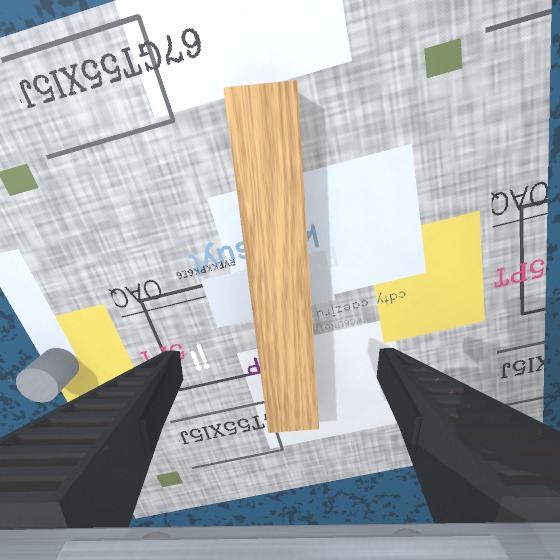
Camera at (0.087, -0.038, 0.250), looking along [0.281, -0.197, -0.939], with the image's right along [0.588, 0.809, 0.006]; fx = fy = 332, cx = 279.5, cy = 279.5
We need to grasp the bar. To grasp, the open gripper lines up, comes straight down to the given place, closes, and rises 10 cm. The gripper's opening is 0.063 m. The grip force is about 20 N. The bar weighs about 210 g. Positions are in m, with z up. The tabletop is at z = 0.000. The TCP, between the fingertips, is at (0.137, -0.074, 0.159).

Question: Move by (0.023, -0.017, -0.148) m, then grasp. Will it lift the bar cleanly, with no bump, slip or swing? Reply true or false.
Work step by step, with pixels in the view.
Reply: Open fingertips: (237, 284) and (318, 283)
Their height above the table: 0.010 m
Way in: clear.
The fingers overlap it by 0.021 m from their tips.
Width at the pads: 0.043 m
Once gripped, the pads press on it about 5° from head-on.
Weight: about 210 g
Center of mass: (279, 282), 0.004 m horizontally from the middle of where it's gripped
The pads can hold that.
Answer: true

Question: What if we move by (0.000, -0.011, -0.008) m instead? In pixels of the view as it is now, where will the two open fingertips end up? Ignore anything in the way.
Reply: (163, 368) and (343, 366)

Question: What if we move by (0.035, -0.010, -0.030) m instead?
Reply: (235, 392) and (378, 390)

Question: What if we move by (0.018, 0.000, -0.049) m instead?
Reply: (234, 330) and (367, 329)

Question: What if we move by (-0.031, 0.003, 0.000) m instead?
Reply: (120, 287) and (335, 285)

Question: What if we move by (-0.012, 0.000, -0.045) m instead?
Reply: (190, 286) and (334, 284)

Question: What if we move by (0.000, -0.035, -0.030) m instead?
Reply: (139, 364) and (286, 363)

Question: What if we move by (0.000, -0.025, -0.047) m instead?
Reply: (168, 333) and (302, 332)
